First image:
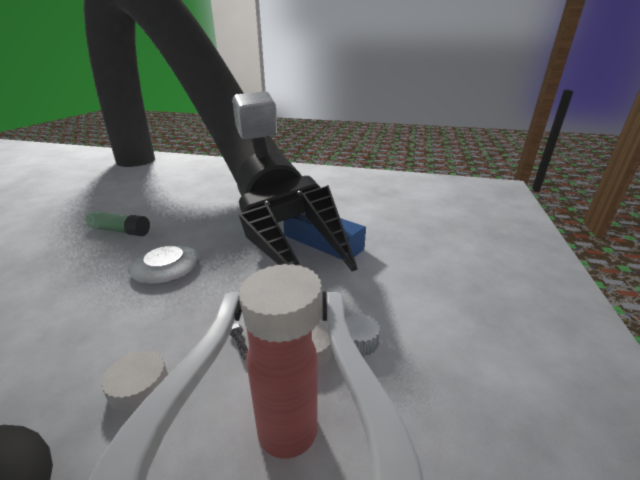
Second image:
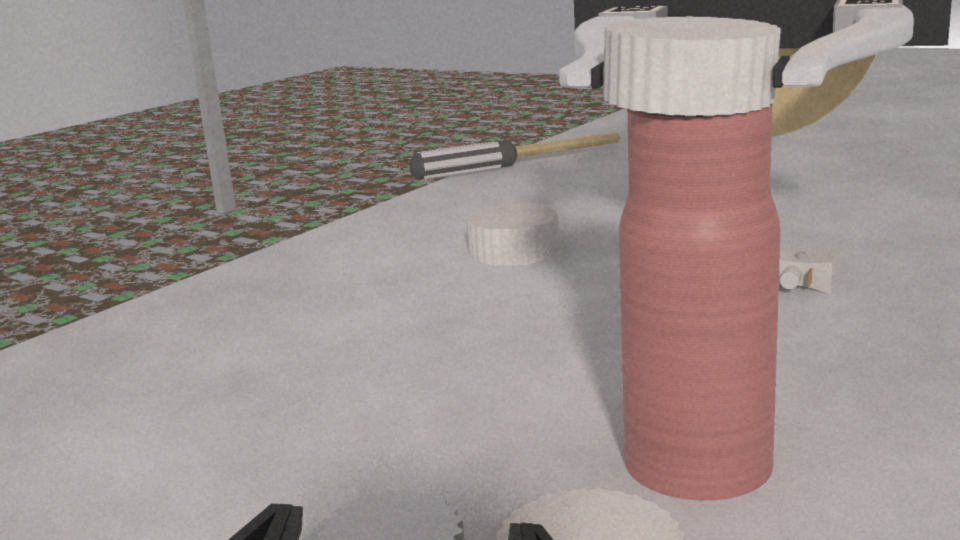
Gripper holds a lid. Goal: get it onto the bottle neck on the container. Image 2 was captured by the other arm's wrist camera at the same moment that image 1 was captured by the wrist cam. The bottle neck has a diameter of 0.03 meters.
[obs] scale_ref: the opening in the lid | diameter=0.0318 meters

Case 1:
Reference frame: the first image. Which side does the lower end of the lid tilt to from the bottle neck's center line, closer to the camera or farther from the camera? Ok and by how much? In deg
1° closer
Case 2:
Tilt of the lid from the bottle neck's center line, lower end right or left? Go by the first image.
right
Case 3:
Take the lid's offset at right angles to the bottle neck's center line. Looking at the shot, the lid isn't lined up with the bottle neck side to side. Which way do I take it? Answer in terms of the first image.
Left
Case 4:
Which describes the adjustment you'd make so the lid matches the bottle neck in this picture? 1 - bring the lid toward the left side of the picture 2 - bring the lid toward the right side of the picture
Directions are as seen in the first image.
1
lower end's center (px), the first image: [283, 312]
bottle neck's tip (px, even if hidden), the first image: [278, 314]
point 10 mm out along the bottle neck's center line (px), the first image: [277, 297]
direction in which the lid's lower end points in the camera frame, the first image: [0.06, 0.87, 0.49]
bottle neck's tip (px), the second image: [698, 103]
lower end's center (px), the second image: [687, 97]
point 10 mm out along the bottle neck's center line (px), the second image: [698, 55]
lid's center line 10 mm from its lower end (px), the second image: [690, 49]
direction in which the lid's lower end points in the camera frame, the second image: [0.02, 0.93, 0.36]
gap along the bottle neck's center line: 0.1 cm
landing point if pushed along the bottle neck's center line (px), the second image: [687, 103]
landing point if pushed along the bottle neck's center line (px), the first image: [284, 314]
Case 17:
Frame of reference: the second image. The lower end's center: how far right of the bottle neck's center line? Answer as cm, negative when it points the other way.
-0.2
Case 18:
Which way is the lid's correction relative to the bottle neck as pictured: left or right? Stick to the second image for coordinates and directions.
Right
